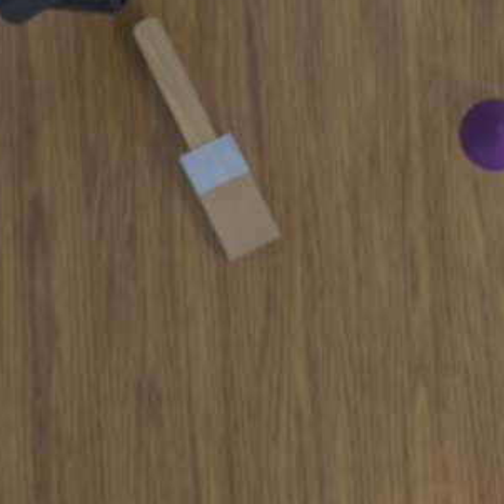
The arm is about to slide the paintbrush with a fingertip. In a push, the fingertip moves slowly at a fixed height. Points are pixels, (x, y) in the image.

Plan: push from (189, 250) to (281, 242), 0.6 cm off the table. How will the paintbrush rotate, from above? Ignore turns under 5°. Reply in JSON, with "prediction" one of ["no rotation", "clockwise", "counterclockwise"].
{"prediction": "counterclockwise"}

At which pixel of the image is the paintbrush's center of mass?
(207, 149)

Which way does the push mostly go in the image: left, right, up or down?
right
